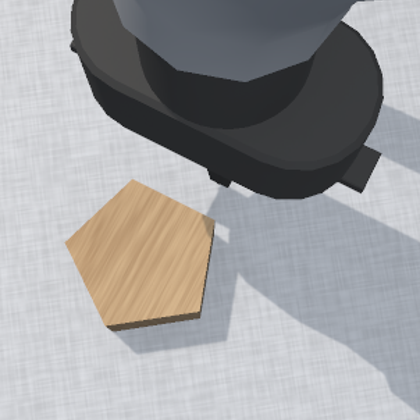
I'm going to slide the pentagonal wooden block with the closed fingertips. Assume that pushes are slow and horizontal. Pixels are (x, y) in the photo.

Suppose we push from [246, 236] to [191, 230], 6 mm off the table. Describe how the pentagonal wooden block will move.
It slides, and turns counterclockwise by about 15° (seen from above).
